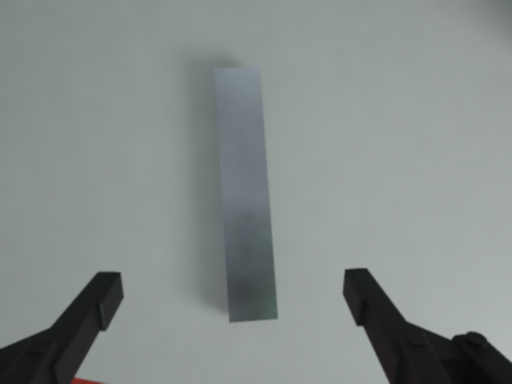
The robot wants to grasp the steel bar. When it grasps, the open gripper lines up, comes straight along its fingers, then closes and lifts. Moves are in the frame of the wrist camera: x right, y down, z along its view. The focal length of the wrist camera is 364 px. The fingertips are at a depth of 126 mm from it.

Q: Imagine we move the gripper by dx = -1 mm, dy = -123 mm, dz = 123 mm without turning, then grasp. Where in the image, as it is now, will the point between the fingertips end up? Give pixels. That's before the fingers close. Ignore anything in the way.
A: (243, 57)

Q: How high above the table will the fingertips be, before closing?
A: 37 mm

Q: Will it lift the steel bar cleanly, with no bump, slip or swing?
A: No
